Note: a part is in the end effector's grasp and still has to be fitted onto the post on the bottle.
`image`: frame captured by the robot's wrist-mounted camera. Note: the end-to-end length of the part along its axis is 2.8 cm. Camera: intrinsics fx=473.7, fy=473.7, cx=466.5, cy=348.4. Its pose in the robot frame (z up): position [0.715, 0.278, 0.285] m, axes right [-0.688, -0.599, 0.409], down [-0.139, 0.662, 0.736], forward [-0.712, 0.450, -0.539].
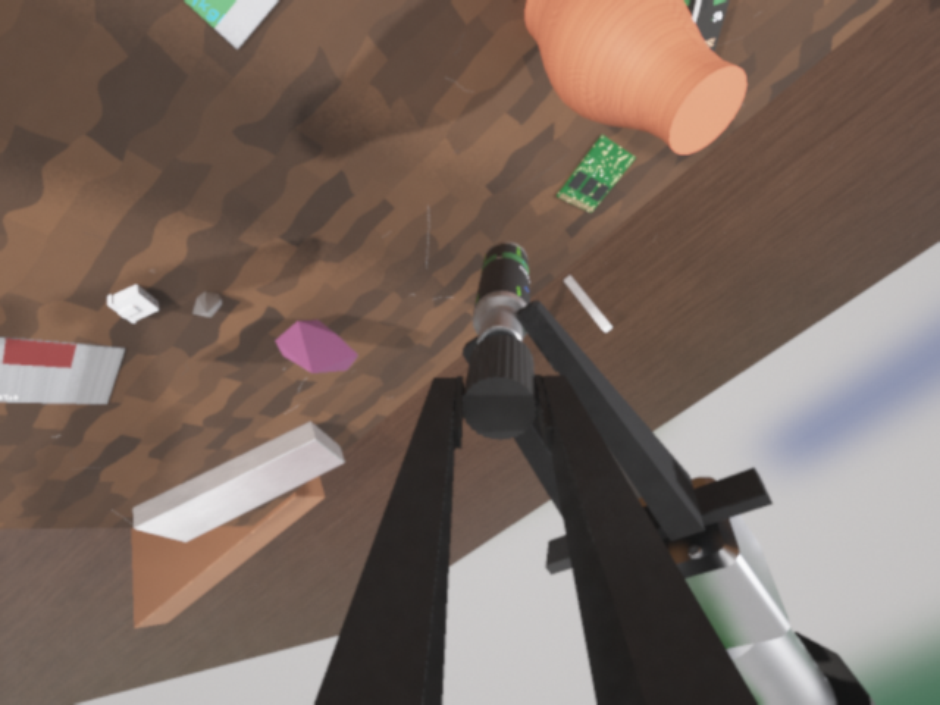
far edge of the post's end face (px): x=498, y=365
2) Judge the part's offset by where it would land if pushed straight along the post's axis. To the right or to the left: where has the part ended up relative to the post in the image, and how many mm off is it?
To the right, 1.1 mm
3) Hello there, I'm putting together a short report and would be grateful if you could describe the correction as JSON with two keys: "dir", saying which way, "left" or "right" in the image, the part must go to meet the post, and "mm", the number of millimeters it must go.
{"dir": "left", "mm": 1.1}
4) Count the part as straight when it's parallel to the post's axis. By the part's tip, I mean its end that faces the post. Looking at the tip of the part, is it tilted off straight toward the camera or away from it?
Away
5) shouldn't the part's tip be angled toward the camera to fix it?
yes
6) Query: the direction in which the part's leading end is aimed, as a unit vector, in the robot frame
[-0.64, 0.06, -0.77]
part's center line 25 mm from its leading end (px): x=499, y=403
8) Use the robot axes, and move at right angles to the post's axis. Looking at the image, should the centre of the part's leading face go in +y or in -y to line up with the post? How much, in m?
+y, 0.0006 m
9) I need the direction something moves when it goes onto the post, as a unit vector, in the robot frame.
[-0.61, 0.00, -0.79]
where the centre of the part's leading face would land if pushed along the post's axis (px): x=502, y=346
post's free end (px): x=499, y=346
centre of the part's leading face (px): x=501, y=363
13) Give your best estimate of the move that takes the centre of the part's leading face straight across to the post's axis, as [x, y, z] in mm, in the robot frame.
[0.7, 0.6, -0.5]
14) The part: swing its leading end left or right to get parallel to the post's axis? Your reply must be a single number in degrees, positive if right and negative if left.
0.0
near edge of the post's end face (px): x=500, y=326
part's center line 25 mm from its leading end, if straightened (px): x=498, y=408
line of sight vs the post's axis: 29.7°
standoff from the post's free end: 0.0110 m
